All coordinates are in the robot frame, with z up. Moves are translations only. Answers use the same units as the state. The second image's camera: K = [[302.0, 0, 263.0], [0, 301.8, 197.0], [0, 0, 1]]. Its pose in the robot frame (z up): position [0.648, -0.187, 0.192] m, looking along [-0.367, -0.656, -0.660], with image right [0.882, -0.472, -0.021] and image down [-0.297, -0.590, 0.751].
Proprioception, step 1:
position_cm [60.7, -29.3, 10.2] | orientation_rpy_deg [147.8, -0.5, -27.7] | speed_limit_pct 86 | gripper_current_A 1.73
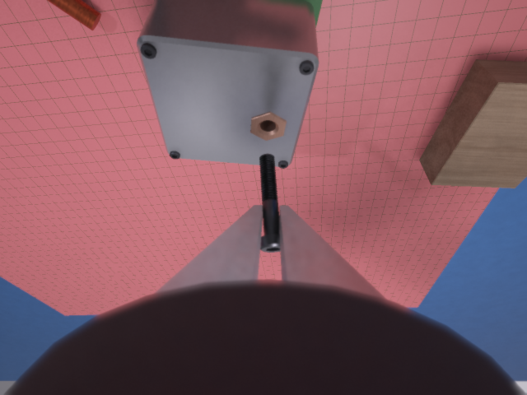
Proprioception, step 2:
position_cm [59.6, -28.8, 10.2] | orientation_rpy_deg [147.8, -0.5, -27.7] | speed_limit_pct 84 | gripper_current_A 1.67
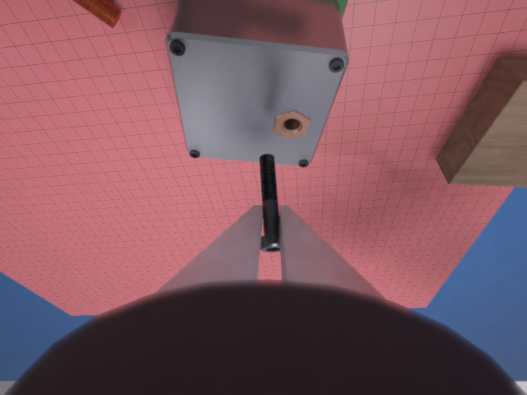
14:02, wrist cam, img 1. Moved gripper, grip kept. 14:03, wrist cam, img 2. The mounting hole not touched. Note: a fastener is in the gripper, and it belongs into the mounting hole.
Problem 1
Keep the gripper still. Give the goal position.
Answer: [59.6, -28.8, 10.2]
